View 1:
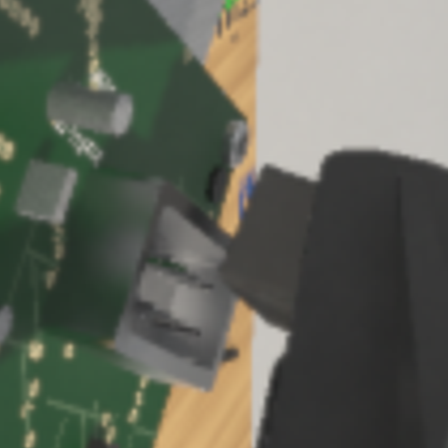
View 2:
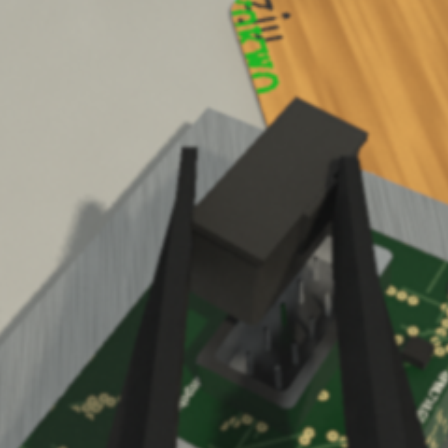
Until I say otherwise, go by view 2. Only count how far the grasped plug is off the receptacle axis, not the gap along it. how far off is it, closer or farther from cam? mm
farther, 8.6 mm
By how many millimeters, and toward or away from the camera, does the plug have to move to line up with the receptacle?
8.6 mm toward the camera.
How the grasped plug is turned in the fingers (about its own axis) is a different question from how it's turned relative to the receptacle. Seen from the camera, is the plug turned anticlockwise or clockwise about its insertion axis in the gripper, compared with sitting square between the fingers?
Clockwise
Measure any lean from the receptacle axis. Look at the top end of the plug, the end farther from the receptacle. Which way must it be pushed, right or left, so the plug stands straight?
Left
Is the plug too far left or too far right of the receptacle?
left
